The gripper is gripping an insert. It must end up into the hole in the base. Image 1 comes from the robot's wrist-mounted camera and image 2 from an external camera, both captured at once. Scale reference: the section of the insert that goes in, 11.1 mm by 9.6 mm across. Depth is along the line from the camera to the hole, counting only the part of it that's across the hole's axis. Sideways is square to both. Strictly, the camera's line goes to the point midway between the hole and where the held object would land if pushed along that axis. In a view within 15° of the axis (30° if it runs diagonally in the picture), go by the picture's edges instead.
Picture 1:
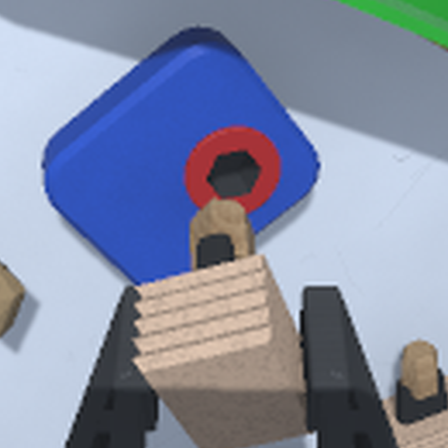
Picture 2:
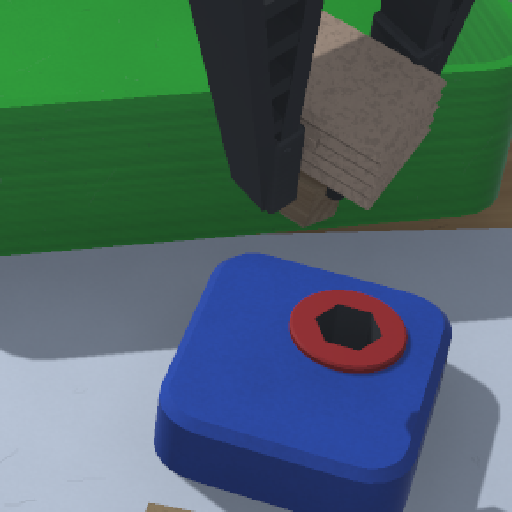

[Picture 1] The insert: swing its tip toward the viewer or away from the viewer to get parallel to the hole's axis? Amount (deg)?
Away, 9°
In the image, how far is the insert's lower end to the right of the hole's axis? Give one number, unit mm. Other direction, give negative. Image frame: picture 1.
-5.7
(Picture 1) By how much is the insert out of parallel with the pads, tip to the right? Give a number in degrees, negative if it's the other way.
-3
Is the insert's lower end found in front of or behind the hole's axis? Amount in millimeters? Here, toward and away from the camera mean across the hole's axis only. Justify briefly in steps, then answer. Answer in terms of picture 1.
Picture 1: tip at (221, 215), hole at (234, 174)
Picture 2: tip at (304, 206), hole at (348, 327)
Let g be the gap along the axis, d the offset away from picture 1's camera, and s the offset to the right in picture 1
s ≈ -5.7 mm
In picture 1 it looks 4.9 mm out along the axis: 0.5 g + 0.87 d + 0.03 s = 4.9
In picture 2 it looks 18.3 mm out along the axis: 0.75 g - 0.2 d + 0.63 s = 18.3
Solving: g = 26.7 mm, d = -9.5 mm
Answer: In front, 9.5 mm
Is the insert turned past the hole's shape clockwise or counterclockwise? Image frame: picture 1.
clockwise
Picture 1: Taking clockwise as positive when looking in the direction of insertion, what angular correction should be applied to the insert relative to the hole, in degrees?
-16°
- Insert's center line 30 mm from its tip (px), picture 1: (230, 357)
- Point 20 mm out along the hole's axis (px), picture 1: (261, 221)
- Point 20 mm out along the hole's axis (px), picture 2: (365, 240)
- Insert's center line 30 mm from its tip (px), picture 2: (331, 104)
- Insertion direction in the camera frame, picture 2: [-0.01, 0.80, 0.60]
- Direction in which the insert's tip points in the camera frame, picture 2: [0.02, 0.57, 0.82]
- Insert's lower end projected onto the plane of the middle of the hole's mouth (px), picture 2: (284, 324)
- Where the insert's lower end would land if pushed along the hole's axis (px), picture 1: (189, 151)
